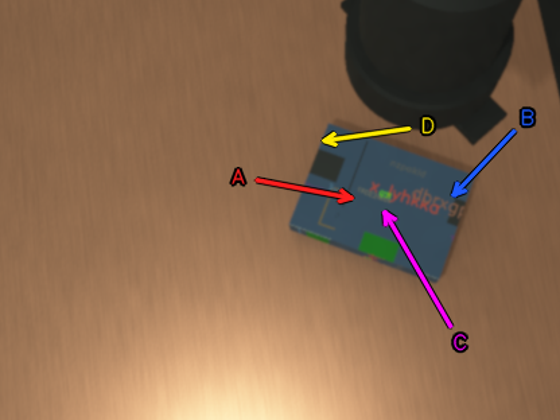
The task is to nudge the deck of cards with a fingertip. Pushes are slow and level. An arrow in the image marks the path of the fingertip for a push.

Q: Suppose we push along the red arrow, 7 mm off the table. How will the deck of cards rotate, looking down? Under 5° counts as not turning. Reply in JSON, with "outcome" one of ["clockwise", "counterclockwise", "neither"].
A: {"outcome": "neither"}

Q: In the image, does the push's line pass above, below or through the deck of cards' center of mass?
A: Through it

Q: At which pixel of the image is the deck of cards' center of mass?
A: (381, 203)

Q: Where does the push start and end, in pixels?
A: From (257, 180) to (351, 198)
